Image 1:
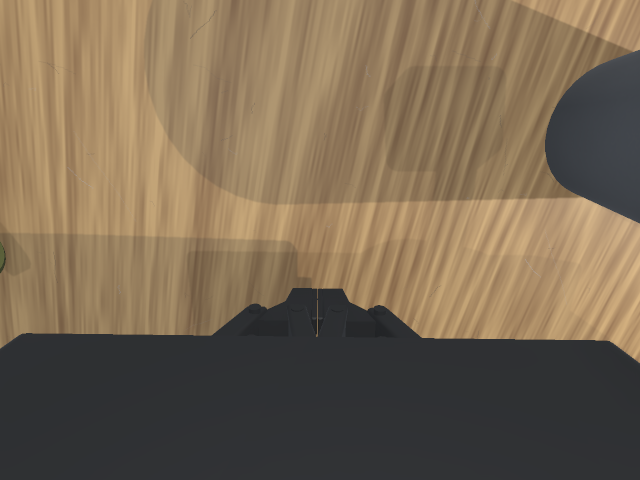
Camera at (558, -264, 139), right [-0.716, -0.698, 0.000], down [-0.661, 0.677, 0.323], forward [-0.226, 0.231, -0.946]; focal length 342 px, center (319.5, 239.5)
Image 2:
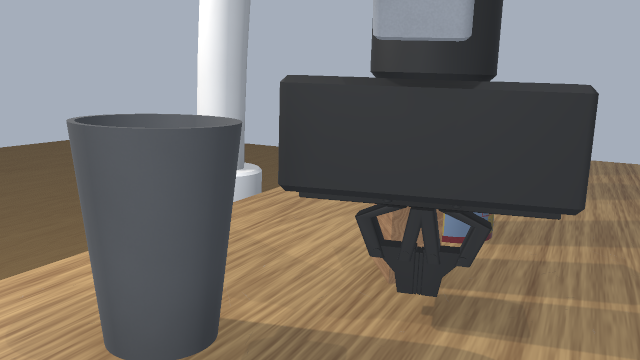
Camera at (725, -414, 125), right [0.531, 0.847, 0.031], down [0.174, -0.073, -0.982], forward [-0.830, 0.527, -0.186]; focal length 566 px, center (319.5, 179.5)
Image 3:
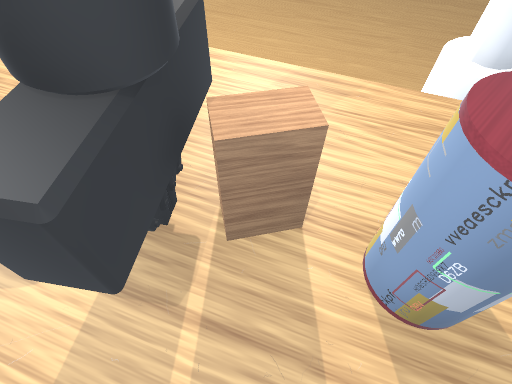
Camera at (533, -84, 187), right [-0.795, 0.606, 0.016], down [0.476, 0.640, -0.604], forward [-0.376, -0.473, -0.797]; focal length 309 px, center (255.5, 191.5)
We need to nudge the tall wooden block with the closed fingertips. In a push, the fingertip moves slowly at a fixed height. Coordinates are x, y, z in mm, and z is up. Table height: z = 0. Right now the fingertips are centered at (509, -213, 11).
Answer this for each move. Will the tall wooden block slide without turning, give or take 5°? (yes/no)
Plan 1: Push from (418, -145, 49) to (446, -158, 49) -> no
